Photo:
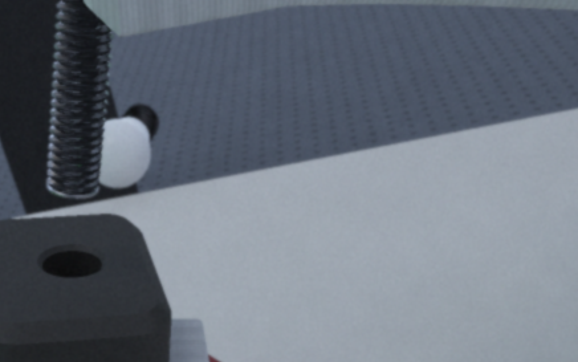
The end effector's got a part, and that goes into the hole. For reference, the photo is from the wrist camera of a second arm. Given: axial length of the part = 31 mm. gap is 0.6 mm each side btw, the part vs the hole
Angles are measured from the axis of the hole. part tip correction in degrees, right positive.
5

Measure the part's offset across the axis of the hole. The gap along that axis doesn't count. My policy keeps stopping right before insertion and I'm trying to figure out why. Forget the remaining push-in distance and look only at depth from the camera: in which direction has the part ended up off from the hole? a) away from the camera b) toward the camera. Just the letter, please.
b
